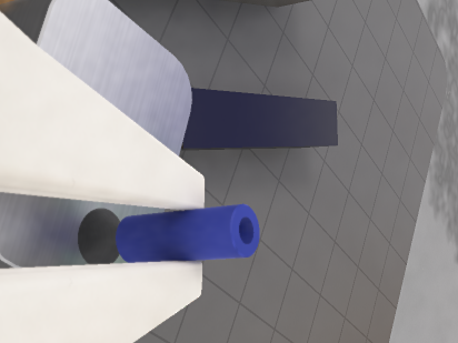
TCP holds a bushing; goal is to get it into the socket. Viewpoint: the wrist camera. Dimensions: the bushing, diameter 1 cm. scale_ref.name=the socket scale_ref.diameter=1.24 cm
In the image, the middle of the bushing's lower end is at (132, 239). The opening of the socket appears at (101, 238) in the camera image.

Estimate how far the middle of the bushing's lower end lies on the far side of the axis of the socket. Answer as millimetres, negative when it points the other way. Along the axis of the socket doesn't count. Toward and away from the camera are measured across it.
3.0
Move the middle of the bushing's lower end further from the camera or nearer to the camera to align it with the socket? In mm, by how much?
3.0 mm nearer
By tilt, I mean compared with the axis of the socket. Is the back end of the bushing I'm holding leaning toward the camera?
No.
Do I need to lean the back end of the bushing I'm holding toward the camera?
Yes.
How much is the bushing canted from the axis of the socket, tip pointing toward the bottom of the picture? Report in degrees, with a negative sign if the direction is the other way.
5
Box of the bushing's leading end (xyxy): [115, 215, 148, 263]
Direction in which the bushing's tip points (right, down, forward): [-0.86, 0.06, 0.51]
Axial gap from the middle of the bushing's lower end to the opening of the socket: 6.0 mm
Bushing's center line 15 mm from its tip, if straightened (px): (188, 241)
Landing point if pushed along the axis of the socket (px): (112, 239)
